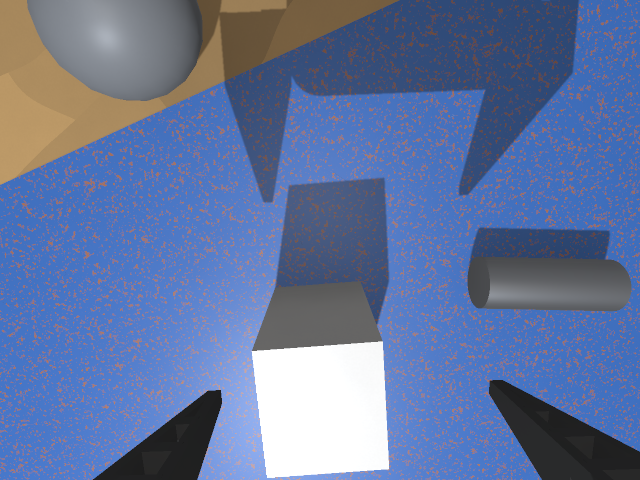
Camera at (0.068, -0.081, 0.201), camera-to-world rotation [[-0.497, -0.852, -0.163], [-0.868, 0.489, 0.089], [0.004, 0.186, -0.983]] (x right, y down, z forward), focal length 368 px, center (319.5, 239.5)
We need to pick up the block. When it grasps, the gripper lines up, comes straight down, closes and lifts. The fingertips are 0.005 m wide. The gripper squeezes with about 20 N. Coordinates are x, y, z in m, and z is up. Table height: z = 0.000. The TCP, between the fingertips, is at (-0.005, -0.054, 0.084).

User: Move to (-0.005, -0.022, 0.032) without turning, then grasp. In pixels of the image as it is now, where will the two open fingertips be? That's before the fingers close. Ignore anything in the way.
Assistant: (195, 362) and (384, 355)

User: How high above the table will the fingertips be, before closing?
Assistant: 0.032 m

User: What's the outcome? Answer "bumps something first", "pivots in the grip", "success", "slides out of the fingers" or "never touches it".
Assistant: success

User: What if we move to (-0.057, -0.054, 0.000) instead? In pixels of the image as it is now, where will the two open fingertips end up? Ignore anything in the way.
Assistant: (305, 381) and (462, 375)

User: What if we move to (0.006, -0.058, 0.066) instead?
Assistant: (226, 343) and (465, 334)

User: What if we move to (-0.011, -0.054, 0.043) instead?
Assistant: (251, 353) and (454, 346)

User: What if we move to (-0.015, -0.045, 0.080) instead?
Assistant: (219, 421) and (474, 412)
